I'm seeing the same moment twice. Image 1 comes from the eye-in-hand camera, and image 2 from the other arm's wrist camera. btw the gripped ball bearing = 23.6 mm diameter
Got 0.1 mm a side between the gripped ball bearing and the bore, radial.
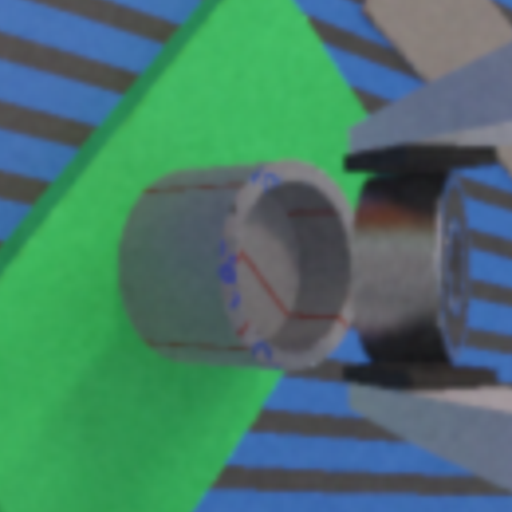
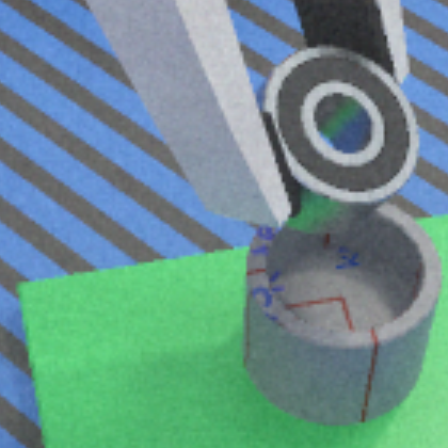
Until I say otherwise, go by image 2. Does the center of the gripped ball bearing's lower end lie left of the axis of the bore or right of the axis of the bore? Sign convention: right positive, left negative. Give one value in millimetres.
-7

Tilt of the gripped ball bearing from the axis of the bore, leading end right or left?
Left

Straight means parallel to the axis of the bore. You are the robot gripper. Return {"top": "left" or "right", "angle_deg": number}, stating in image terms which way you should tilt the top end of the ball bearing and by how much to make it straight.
{"top": "left", "angle_deg": 23}

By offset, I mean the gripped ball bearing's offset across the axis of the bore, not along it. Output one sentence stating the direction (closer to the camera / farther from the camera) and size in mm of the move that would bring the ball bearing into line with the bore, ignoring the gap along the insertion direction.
Move it 3 mm closer to the camera.

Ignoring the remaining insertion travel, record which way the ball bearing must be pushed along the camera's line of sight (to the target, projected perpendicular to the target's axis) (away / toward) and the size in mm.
Toward, 3 mm

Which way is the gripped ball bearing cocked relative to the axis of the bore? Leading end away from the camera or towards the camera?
Away

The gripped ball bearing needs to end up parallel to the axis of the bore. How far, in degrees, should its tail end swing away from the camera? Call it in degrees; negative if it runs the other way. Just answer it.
+12
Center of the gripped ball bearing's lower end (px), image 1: [374, 268]
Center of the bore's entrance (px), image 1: [297, 265]
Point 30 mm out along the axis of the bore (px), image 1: [472, 264]
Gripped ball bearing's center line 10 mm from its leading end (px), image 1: [452, 267]
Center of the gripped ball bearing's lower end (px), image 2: [309, 156]
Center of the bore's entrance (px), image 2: [344, 266]
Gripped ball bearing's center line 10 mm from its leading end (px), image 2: [342, 125]
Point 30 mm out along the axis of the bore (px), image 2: [363, 128]
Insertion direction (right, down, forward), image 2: [0.00, 0.55, 0.84]
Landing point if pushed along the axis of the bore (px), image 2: [301, 246]
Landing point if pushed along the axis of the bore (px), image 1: [260, 268]

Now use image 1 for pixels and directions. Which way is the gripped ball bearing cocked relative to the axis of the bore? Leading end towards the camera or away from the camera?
Towards

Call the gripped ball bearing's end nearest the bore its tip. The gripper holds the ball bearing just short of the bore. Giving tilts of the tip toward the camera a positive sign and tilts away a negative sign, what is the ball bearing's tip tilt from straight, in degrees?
+26°
